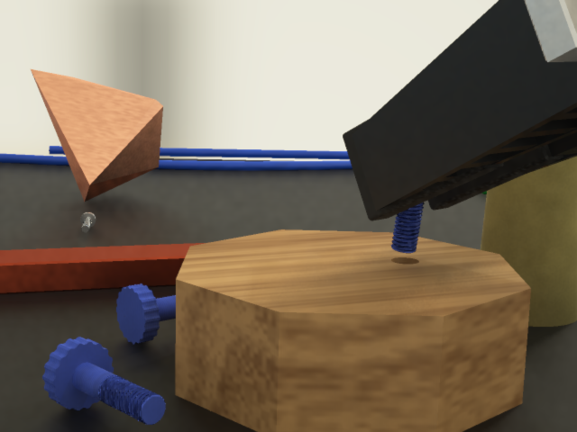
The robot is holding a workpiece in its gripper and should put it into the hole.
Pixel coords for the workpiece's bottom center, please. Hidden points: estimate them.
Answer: (403, 248)

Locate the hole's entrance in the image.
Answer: (405, 260)

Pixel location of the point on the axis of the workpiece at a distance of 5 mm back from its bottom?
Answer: (406, 228)

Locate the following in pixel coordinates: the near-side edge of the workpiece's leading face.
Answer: (403, 253)

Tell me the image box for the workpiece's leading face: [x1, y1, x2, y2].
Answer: [391, 244, 415, 253]

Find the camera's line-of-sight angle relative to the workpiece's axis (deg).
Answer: 71°

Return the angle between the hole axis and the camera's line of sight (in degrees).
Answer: 76°

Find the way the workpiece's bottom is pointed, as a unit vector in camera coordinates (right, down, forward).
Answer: [-0.12, 0.94, 0.31]

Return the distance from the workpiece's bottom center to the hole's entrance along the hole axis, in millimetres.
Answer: 3 mm

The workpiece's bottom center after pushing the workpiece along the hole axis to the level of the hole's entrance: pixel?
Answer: (402, 262)

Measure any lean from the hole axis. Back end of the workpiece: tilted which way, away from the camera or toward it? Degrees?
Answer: Toward the camera, 6°

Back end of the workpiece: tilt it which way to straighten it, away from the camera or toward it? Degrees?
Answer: Away from the camera, 6°

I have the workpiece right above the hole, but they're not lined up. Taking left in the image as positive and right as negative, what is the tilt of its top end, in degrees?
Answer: -6°

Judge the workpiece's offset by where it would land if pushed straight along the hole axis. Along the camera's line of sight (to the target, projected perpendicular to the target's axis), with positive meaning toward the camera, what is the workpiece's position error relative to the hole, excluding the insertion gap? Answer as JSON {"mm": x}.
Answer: {"mm": 2}

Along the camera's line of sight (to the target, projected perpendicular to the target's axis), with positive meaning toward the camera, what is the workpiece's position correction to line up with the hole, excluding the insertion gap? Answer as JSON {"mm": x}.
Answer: {"mm": -2}
